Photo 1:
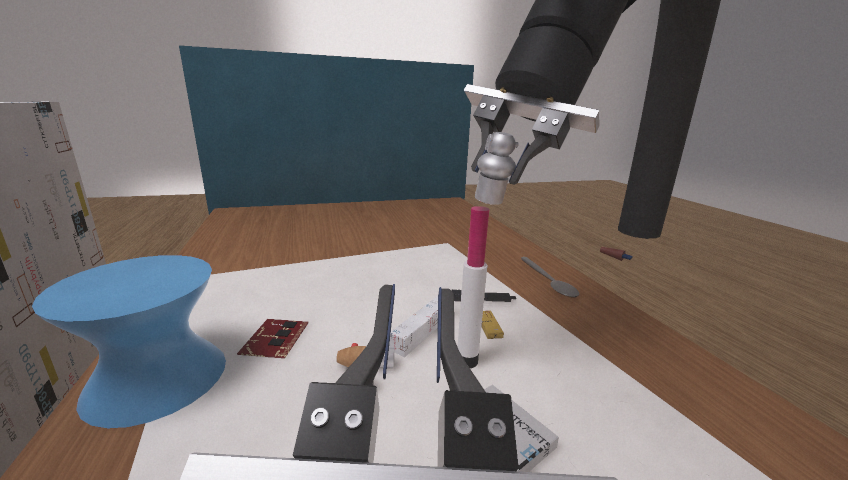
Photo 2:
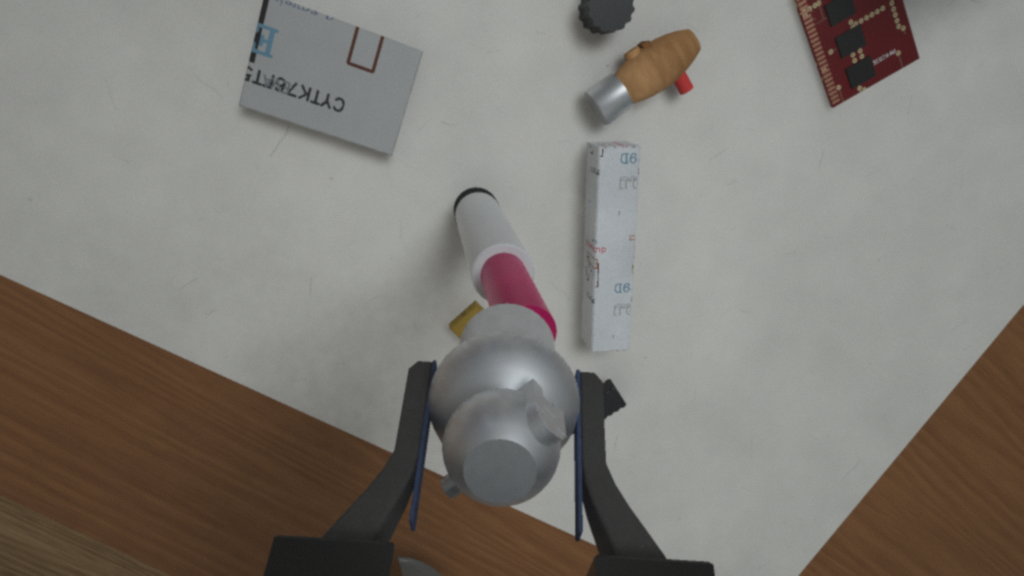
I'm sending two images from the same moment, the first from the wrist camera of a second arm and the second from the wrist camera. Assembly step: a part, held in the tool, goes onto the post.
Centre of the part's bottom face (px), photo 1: [488, 199]
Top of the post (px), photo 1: [480, 208]
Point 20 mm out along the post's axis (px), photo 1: [482, 181]
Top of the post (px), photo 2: [528, 333]
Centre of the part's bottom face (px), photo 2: [507, 348]
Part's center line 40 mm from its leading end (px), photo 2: [501, 447]
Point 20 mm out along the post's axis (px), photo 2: [544, 371]
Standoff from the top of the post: 7.9 mm
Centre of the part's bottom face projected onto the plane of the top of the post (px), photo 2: [502, 334]
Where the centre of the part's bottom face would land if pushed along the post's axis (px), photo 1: [487, 210]

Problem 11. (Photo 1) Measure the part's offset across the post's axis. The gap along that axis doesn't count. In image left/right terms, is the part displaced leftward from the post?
No

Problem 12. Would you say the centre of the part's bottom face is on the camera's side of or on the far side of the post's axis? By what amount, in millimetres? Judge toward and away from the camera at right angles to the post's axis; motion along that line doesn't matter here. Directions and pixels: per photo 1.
Camera's side, 2.4 mm

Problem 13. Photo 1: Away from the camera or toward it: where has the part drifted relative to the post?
Toward it

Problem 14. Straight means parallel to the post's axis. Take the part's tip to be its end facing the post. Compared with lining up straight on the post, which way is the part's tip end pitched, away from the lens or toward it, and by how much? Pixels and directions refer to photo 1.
Away from the lens, 5°

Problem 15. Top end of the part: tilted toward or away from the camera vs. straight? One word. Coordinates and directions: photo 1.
toward
